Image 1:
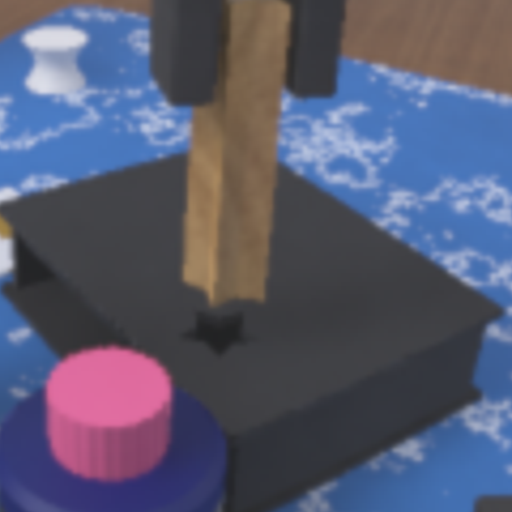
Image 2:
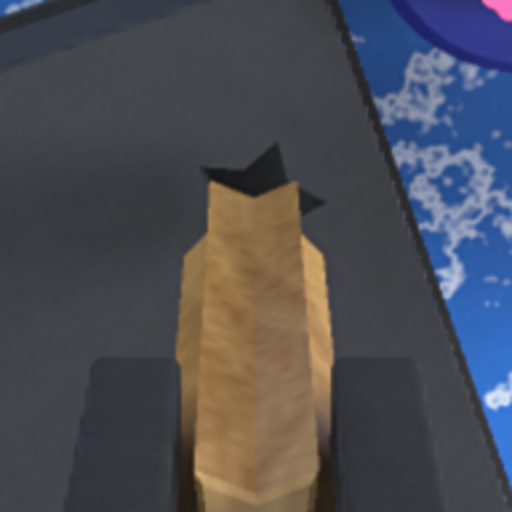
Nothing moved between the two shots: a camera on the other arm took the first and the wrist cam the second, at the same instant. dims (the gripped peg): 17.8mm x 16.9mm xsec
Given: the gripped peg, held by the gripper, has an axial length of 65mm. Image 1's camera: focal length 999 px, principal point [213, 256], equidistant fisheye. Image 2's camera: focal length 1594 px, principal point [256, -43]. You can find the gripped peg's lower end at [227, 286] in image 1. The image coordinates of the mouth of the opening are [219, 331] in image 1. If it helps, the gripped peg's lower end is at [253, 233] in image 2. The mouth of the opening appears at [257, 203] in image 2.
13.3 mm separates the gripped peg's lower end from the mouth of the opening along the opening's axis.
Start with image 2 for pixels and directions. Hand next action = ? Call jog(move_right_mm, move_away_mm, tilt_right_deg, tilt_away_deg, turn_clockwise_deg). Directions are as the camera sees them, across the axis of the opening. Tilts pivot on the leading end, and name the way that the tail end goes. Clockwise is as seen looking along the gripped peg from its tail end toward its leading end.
jog(0.4, 1.8, 0, 0, -19)
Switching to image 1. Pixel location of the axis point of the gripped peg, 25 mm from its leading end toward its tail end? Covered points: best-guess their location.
[234, 183]
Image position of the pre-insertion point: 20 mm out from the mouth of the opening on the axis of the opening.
[225, 255]
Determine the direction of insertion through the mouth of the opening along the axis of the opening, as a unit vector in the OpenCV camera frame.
[-0.06, 0.84, 0.54]
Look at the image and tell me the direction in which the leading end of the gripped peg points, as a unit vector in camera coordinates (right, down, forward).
[-0.05, 0.84, 0.54]
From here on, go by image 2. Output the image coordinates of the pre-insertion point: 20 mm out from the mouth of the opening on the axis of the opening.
[257, 270]
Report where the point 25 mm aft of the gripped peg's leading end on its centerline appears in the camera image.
[254, 328]
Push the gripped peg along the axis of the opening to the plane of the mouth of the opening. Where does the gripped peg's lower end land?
[253, 191]
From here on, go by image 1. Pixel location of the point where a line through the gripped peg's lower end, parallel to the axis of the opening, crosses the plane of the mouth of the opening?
[223, 335]
